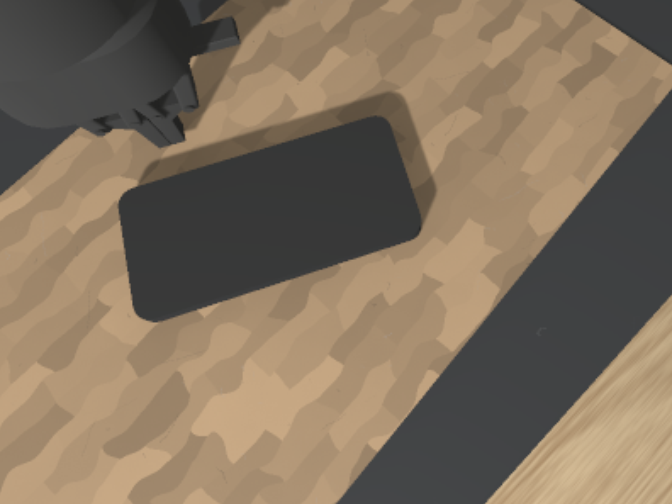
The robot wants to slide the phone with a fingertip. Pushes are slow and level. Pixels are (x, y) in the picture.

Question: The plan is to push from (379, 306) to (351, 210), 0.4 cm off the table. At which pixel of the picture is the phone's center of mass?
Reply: (270, 214)

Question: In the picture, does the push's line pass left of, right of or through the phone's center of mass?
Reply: Right of it

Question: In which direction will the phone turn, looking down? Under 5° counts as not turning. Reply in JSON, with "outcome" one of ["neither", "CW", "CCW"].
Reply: {"outcome": "CCW"}
